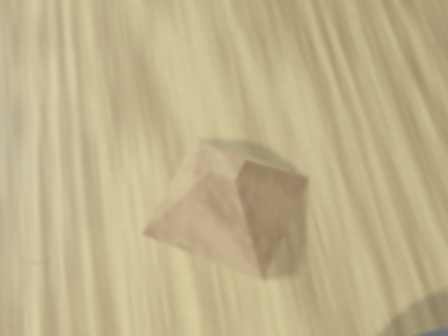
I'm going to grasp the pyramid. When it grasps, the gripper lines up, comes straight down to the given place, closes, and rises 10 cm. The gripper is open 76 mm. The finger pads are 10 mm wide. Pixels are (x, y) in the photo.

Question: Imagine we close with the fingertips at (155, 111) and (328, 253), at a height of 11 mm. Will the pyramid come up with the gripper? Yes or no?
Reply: No
